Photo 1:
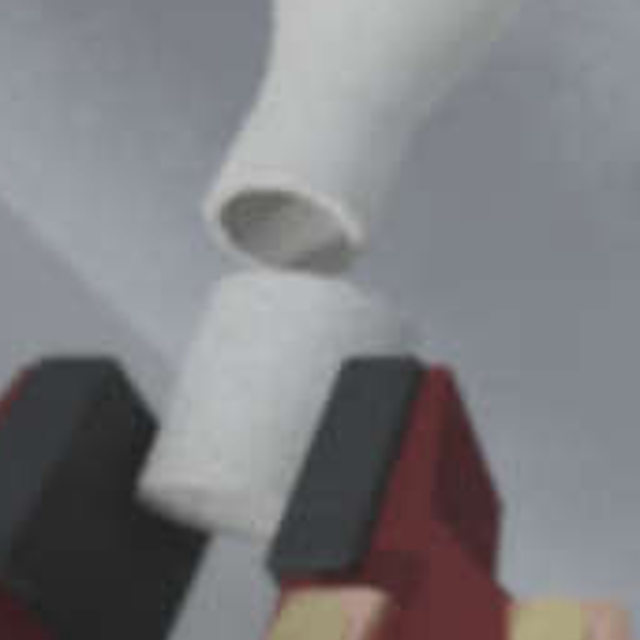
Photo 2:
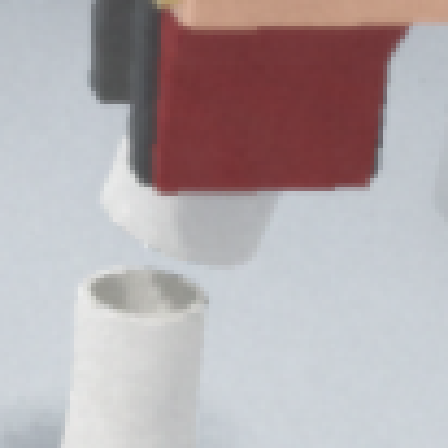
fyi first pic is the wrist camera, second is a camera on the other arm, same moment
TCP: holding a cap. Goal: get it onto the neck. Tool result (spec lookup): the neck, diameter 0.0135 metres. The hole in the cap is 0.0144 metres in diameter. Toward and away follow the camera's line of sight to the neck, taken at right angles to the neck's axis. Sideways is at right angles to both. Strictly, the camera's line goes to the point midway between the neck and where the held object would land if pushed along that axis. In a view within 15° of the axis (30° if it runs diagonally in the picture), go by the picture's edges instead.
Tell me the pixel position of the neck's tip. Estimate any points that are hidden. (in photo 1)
(285, 231)

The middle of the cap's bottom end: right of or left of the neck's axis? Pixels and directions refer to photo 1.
right

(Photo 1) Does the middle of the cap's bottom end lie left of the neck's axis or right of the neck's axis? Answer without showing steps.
right

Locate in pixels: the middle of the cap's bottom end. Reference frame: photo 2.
(178, 224)

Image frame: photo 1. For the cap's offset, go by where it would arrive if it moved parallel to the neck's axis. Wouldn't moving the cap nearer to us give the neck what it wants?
Yes

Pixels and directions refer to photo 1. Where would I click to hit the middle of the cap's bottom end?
(322, 313)

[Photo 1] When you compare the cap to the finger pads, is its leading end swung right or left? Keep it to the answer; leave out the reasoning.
right

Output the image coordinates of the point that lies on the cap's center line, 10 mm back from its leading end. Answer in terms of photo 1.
(284, 421)

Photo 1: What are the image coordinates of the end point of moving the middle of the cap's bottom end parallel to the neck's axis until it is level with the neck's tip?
(342, 261)

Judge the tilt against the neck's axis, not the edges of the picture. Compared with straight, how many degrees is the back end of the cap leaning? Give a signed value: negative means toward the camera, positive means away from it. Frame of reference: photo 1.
+15°

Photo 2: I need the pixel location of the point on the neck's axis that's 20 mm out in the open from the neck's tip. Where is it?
(159, 109)

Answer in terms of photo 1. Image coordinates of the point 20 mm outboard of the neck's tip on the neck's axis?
(201, 421)

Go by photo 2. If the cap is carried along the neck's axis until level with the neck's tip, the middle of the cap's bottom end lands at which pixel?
(173, 277)

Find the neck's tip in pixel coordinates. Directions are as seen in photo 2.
(143, 292)

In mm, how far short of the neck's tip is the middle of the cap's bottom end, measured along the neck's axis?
6.0 mm
